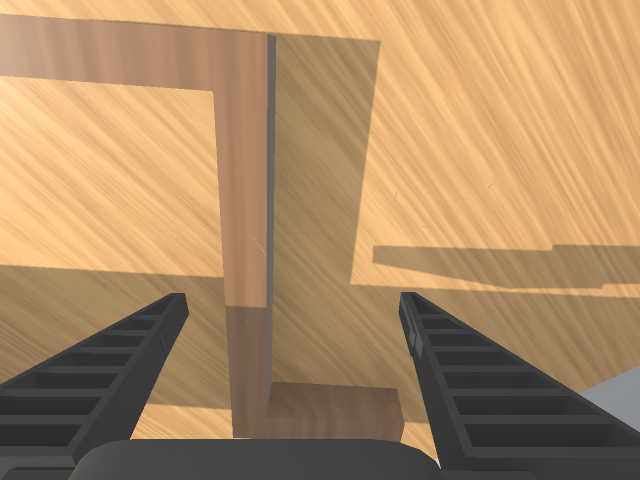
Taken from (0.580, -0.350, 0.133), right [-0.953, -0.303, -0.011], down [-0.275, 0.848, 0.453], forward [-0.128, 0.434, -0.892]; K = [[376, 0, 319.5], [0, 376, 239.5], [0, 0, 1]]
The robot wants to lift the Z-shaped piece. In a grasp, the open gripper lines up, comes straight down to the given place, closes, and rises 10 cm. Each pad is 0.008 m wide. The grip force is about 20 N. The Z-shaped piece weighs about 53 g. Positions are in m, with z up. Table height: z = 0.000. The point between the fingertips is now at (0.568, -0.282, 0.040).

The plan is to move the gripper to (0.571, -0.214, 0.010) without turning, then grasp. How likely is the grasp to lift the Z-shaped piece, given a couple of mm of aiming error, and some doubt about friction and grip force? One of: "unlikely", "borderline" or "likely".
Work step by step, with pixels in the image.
Open fingertips: (182, 377) and (323, 377)
Their height above the table: 0.010 m
Way in: clear.
The fingers overlap it by 0.011 m from their tips.
Width at the pads: 0.015 m
Once gripped, the pads press on it about 5° from head-on.
Weight: about 53 g
Center of mass: (250, 275), 0.055 m horizontally from the middle of where it's gripped
The pads can hold that.
Answer: likely

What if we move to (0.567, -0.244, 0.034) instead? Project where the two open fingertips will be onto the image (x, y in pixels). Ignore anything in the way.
(182, 375) and (359, 375)

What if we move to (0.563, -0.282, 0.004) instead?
(230, 251) and (395, 250)

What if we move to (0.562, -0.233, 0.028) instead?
(195, 386) and (359, 386)
